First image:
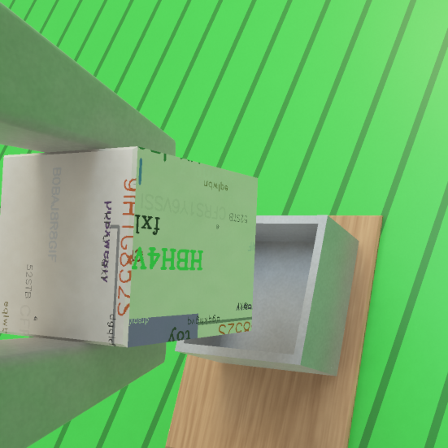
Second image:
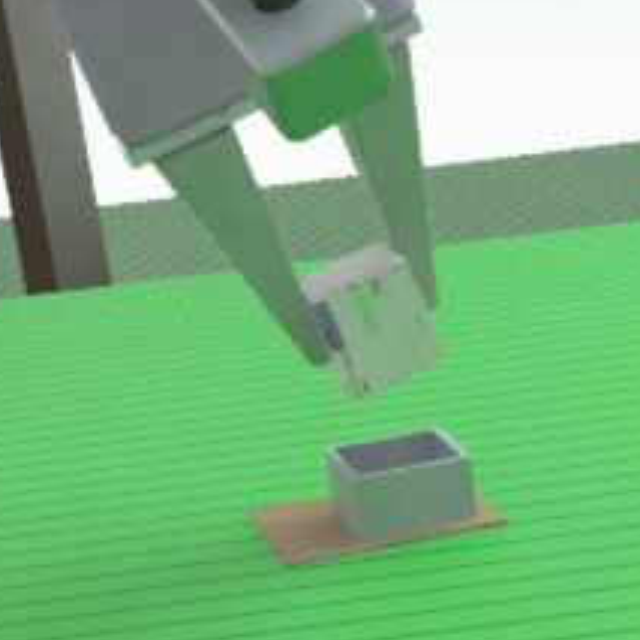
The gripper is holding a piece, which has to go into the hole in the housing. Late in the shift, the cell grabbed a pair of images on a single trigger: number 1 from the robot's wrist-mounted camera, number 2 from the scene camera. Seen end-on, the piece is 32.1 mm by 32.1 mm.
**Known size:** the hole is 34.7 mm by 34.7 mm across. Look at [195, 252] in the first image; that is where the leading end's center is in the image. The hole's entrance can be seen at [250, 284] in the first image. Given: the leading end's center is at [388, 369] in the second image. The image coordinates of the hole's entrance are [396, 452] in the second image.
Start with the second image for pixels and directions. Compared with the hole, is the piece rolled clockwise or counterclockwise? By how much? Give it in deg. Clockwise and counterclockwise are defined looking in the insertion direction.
0°
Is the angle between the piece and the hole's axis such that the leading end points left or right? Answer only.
Right
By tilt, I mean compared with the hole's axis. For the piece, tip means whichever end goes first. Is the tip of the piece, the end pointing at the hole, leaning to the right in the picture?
Yes
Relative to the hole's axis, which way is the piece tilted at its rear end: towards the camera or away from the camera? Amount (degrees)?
Towards, 4°
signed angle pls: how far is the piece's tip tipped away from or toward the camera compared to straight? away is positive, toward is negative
+4°
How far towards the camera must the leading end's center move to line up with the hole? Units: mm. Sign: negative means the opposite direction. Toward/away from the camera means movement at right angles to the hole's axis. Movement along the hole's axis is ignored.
-5.2
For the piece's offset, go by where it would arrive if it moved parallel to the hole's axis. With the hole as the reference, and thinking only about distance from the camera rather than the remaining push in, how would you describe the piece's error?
Closer to the camera than the target
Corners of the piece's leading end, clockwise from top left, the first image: [146, 184], [257, 181], [250, 327], [139, 318]
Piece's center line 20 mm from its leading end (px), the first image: [123, 248]
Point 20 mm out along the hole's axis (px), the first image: [202, 261]
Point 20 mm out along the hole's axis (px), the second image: [389, 392]
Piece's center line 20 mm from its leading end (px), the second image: [364, 311]
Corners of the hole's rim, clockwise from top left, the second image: [333, 448], [432, 429], [462, 456], [358, 476]
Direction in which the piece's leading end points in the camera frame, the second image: [0.36, 0.79, 0.50]
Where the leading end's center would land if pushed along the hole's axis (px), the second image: [398, 456]
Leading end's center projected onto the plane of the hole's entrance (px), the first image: [266, 287]
